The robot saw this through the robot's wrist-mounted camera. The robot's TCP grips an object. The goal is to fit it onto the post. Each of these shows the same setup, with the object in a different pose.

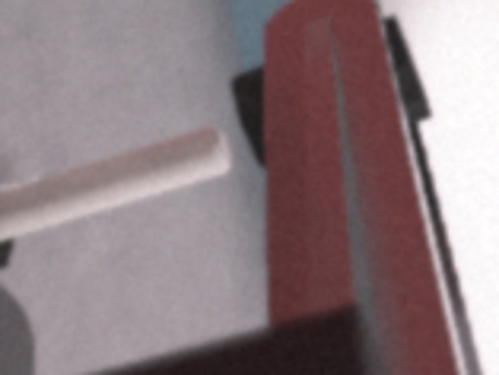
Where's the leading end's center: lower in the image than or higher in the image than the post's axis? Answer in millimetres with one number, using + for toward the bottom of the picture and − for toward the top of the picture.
-1.7

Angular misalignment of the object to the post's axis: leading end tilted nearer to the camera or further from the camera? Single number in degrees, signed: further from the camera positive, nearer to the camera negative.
0

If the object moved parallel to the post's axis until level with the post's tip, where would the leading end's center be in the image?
(214, 137)

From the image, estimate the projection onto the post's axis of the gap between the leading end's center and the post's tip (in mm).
5.1 mm

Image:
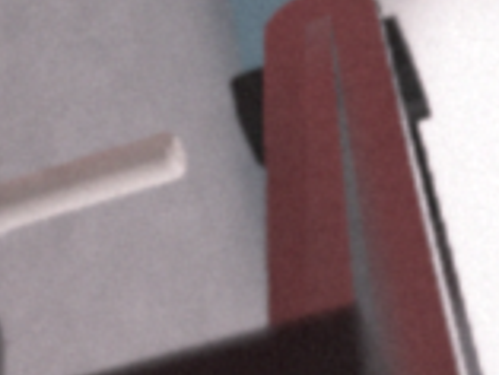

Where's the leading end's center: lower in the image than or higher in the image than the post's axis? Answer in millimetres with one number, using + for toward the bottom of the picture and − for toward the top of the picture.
-0.6

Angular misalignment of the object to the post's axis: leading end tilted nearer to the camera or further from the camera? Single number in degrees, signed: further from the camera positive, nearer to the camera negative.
0

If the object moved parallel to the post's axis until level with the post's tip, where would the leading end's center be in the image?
(170, 150)

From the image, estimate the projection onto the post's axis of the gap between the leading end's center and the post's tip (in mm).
11.3 mm

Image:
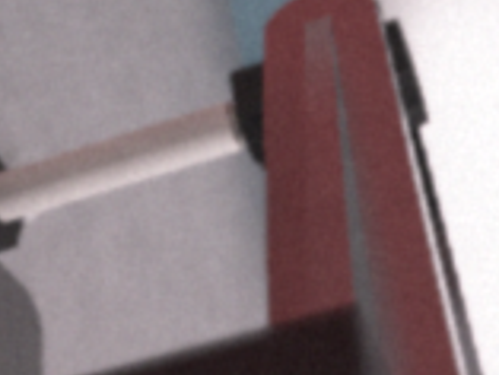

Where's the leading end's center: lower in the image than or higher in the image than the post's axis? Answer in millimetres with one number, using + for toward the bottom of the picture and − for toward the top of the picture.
0.0

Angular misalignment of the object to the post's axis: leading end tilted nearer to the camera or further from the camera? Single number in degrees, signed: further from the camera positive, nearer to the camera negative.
0

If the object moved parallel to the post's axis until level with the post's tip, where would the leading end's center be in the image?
(241, 122)

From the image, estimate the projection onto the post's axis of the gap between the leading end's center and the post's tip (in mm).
1.0 mm

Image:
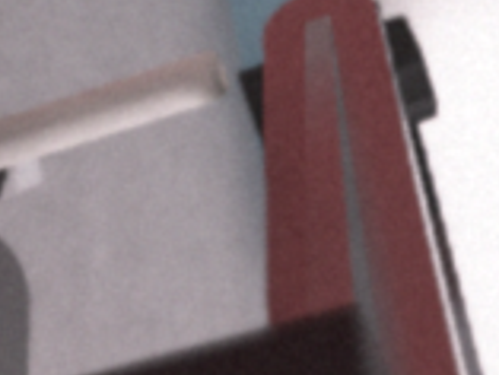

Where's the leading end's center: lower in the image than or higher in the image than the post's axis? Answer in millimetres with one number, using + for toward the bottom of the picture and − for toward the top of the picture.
7.5

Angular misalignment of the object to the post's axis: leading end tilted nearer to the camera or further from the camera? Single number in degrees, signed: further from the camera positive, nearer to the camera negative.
-10

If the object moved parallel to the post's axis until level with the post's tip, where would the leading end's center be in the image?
(235, 128)

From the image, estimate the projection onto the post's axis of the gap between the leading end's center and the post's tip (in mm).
2.6 mm

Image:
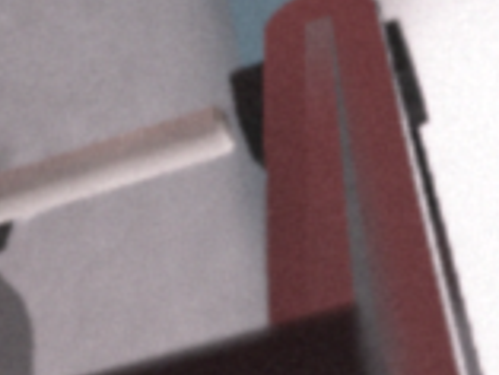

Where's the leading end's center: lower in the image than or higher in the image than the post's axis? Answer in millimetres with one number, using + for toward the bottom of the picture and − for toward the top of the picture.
0.0

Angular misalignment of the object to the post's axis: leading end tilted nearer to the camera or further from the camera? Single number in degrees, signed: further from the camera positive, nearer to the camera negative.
0

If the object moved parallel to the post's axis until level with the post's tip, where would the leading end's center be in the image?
(228, 126)

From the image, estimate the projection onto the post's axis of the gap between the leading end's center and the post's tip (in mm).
2.7 mm

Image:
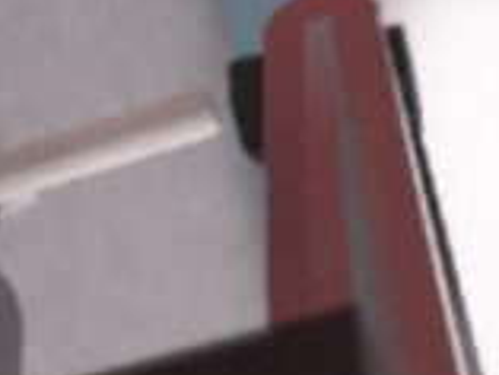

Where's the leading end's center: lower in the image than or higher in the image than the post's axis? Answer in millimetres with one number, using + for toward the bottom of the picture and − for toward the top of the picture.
1.4

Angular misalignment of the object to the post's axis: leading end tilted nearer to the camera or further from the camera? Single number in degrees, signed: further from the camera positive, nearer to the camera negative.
1

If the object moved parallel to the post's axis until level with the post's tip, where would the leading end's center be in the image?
(218, 118)

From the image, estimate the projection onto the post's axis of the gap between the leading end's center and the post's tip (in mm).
3.4 mm

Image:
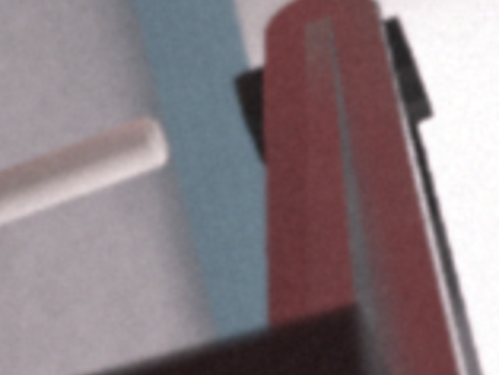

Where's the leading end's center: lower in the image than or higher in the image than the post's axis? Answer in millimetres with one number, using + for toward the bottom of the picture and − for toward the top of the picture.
2.6

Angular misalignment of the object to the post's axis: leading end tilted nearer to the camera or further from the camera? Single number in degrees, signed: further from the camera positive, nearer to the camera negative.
0

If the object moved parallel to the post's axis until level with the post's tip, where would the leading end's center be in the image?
(170, 155)

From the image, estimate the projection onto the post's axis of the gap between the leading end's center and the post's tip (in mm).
11.4 mm

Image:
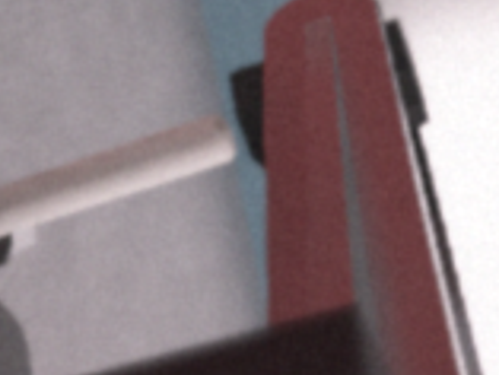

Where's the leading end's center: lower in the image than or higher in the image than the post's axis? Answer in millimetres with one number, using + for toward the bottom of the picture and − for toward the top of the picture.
-0.9

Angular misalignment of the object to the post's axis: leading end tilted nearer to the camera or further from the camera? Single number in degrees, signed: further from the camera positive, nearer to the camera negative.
2

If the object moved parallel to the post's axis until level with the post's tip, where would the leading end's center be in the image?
(225, 128)

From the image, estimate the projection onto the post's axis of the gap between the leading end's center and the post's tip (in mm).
3.1 mm
